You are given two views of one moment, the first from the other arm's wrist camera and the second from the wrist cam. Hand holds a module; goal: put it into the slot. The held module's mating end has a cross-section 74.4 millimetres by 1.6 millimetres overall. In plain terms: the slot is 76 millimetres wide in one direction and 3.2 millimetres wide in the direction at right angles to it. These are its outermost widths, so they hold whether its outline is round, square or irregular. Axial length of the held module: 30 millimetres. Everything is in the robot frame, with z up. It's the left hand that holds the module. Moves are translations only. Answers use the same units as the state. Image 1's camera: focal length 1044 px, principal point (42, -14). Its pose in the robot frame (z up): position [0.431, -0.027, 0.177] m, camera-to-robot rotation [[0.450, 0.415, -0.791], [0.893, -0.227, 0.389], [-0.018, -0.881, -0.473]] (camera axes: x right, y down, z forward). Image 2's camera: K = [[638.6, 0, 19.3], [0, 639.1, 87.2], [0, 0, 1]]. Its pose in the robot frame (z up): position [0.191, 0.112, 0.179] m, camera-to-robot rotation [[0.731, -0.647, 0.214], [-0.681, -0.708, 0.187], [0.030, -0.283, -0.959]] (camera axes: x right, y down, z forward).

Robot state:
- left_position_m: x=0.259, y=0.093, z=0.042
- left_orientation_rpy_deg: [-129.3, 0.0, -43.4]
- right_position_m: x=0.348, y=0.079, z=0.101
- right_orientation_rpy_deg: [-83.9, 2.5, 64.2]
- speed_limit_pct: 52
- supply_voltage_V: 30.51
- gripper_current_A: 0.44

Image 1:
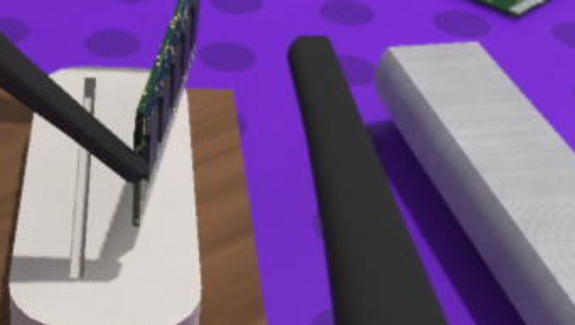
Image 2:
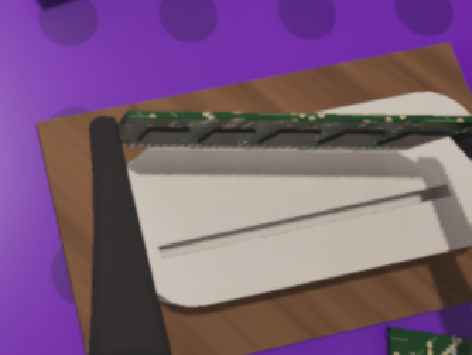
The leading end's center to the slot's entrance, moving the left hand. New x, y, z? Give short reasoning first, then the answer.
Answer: Now at x=0.259, y=0.093, z=0.042
Move by x=-0.002, y=-0.022, z=-0.005
x: 0.259 - 0.002 = 0.257
y: 0.093 - 0.022 = 0.071
z: 0.042 - 0.005 = 0.037
Final answer: x=0.257, y=0.071, z=0.037
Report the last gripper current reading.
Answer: 0.44 A
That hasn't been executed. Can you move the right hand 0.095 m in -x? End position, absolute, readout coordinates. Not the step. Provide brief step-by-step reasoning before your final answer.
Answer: Now at x=0.348, y=0.079, z=0.101
Move by x=-0.095, y=0.000, z=0.000
x: 0.348 - 0.095 = 0.253
y: 0.079 + 0.000 = 0.079
z: 0.101 + 0.000 = 0.101
Final answer: x=0.253, y=0.079, z=0.101
